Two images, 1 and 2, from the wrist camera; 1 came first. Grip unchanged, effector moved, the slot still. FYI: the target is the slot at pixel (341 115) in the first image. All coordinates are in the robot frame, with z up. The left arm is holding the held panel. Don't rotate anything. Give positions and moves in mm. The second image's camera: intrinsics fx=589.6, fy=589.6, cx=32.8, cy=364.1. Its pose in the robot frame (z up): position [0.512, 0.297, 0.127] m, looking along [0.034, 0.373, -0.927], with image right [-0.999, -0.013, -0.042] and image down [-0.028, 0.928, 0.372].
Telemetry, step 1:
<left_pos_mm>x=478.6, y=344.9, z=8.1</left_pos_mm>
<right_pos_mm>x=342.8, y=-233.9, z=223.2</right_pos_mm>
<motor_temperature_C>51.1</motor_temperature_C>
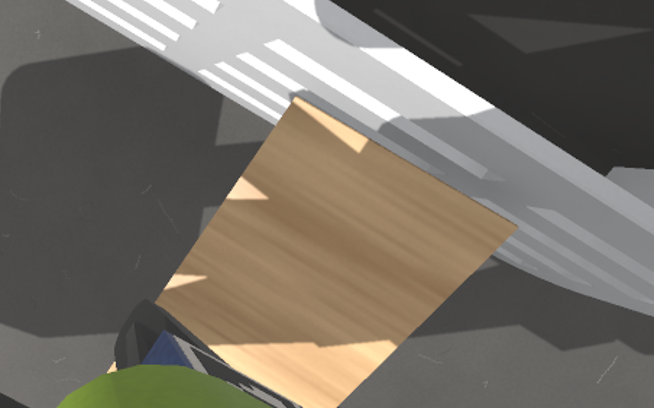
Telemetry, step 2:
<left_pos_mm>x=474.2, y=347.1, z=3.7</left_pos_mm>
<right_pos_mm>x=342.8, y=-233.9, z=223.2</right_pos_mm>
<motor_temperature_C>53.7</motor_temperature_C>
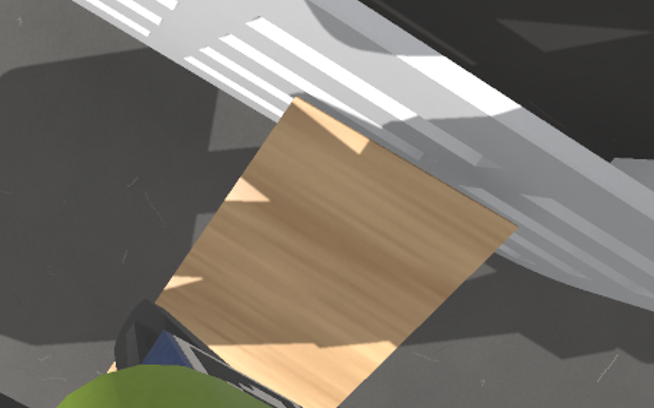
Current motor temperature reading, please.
53.7 C
